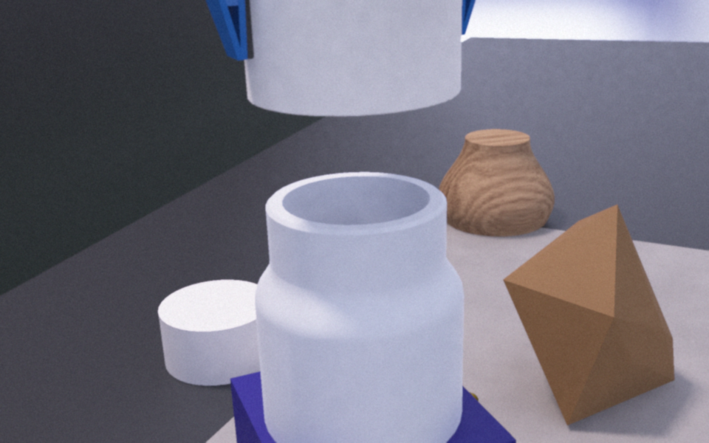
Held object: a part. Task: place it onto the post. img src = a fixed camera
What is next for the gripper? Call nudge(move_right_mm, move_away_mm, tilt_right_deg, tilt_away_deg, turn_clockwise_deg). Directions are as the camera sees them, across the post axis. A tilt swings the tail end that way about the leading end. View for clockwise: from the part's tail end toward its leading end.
nudge(-0.5, -0.2, 0, 0, 0)
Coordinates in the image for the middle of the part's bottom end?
(354, 91)
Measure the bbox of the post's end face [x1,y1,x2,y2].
[269, 172, 442, 229]
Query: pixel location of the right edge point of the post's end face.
(442, 195)
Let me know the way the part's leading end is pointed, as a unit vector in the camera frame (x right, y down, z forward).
[0.04, 0.93, 0.36]
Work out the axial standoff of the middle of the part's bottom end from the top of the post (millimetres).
31.7
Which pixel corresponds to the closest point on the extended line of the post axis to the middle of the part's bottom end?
(352, 91)
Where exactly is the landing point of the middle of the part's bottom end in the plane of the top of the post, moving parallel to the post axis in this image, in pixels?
(357, 198)
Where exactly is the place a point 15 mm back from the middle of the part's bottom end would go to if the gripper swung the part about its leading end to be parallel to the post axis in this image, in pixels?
(352, 36)
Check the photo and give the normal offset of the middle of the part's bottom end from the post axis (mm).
0.5
